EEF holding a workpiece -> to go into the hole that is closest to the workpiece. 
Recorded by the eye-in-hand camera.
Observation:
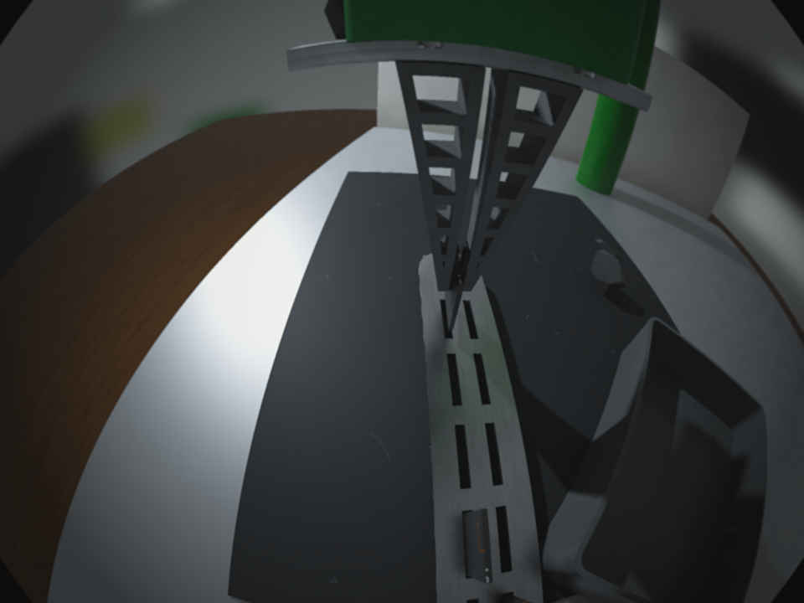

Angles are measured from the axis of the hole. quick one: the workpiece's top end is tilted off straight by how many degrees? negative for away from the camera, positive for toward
+7°

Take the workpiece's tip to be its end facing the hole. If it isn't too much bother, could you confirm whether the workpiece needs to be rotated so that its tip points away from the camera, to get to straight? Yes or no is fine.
No
